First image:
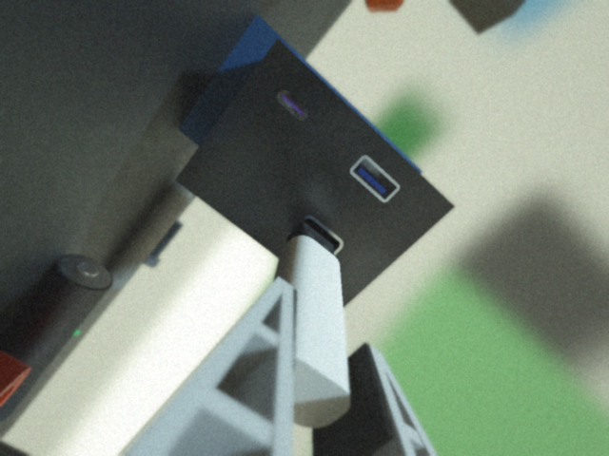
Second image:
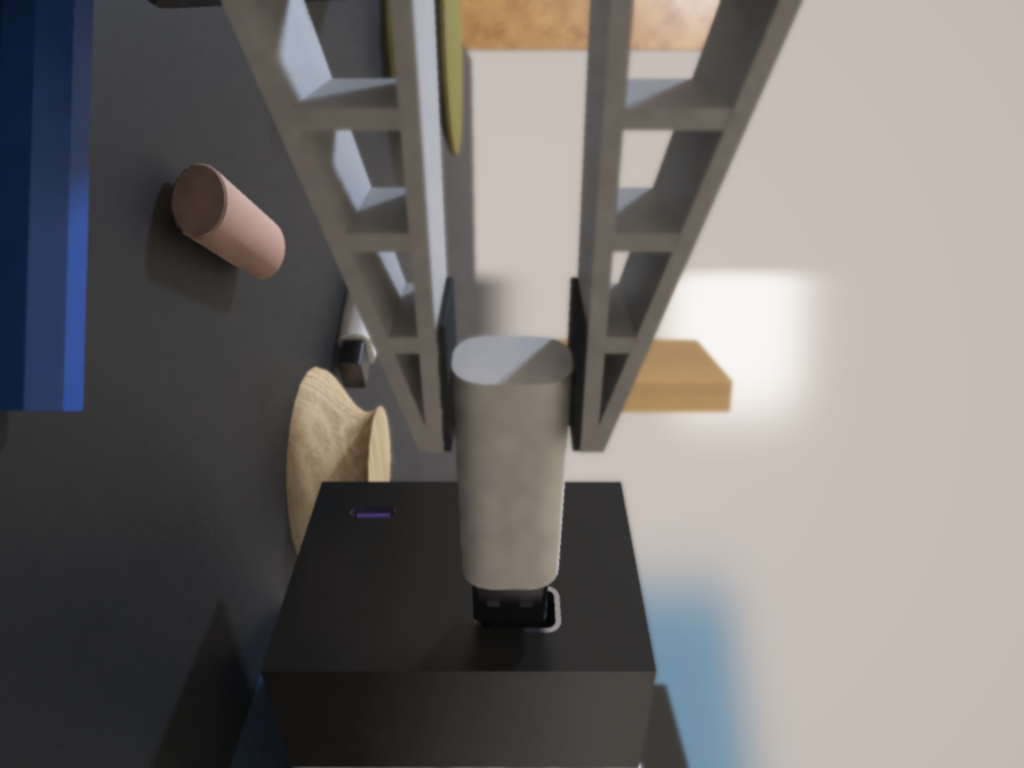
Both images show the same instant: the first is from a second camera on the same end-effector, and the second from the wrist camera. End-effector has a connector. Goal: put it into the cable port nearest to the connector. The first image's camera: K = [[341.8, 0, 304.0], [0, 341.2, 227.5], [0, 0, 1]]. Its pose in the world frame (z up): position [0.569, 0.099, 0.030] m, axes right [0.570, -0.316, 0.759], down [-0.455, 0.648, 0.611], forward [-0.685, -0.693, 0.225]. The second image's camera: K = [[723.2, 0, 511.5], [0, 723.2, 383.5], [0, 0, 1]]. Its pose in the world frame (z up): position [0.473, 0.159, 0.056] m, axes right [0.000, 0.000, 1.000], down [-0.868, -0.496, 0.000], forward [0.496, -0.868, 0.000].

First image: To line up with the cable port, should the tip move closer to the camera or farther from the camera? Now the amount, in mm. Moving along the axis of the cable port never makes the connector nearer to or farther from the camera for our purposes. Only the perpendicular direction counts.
0.2 mm farther

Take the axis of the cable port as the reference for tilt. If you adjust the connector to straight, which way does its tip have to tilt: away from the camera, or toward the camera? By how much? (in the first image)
Away from the camera, 2.1 degrees

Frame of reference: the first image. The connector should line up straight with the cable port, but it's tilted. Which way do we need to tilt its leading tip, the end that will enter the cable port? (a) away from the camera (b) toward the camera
a

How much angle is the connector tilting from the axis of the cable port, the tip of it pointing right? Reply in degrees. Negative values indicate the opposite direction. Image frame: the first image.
+1.1

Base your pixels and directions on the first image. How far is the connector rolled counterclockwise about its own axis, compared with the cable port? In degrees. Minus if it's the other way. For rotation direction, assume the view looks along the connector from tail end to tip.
0.0

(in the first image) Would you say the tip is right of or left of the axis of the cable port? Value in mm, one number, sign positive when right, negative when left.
-1.6

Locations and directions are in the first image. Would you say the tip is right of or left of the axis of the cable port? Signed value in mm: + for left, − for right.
+1.6
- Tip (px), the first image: [310, 242]
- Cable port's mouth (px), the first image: [316, 239]
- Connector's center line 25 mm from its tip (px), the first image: [306, 294]
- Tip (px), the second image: [509, 604]
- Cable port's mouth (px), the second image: [517, 608]
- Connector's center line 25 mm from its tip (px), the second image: [510, 499]
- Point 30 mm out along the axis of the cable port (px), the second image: [518, 477]
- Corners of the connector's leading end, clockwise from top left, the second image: [474, 586], [544, 586], [546, 622], [472, 622]
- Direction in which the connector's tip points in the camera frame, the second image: [-0.01, 0.81, 0.59]
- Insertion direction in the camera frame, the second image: [0.00, 0.83, 0.56]
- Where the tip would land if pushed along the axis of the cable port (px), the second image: [509, 612]
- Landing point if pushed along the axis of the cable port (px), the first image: [310, 239]

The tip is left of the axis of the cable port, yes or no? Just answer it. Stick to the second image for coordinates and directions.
Yes

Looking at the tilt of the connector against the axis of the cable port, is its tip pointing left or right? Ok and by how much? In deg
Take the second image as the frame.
0.5 degrees left
